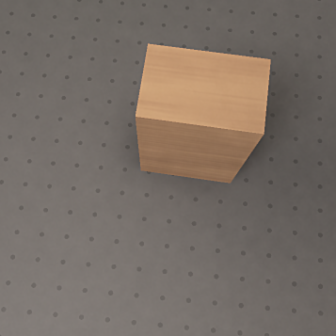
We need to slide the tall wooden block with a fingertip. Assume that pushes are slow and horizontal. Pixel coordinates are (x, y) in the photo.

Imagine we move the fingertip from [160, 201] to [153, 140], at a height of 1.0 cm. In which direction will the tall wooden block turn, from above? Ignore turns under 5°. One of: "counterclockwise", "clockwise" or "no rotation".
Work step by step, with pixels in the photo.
In the photo, it goes mostly up.
The center of mass is at [195, 124]. Projected to the push's height, it's at [190, 142].
The push's line passes left of the center of mass.
Pushing up, left of the center of mass, turns it clockwise.
Answer: clockwise
